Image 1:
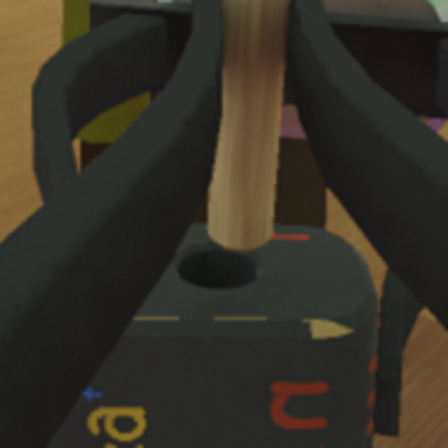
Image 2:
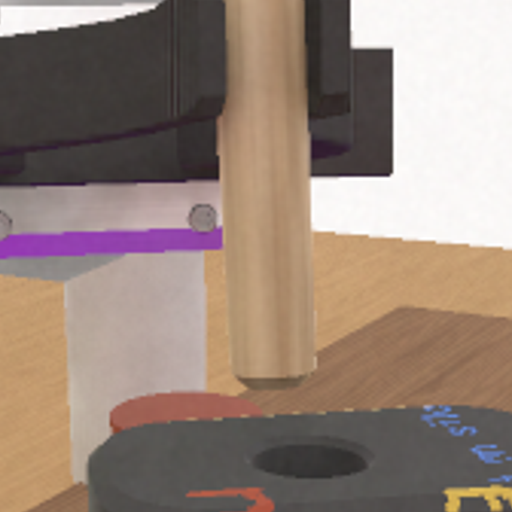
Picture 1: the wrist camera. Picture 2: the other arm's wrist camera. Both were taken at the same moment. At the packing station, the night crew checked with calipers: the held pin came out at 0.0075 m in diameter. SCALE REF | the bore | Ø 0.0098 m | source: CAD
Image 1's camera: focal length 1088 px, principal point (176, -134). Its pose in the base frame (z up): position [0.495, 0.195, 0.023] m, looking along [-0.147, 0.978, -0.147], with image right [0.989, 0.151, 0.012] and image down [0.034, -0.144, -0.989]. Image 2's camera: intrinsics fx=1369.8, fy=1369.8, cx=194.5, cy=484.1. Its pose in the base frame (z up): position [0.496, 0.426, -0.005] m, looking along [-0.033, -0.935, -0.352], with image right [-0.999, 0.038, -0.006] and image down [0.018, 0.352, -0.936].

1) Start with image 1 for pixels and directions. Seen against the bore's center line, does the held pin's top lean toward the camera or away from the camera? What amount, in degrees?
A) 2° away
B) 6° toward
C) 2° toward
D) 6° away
B
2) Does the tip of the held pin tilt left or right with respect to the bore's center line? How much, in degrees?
left, 2°
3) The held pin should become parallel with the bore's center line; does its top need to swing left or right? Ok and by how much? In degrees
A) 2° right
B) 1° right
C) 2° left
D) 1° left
C
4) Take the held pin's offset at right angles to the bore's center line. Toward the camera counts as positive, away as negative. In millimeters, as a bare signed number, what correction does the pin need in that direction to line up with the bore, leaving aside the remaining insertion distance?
-4
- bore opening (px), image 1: (217, 264)
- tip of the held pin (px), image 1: (238, 239)
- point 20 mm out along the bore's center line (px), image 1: (220, 105)
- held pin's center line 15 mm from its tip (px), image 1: (246, 122)
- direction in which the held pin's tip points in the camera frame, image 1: [-0.04, 0.97, 0.25]
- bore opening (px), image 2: (309, 455)
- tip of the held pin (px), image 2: (273, 384)
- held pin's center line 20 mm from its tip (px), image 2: (263, 146)
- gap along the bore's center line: 5 mm
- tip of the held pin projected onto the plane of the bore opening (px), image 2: (272, 442)
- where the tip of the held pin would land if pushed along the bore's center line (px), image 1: (238, 282)
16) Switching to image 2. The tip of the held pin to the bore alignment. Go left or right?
right
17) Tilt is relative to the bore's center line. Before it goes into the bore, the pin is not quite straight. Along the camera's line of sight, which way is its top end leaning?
Away from the camera
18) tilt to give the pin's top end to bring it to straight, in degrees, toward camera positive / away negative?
+5°
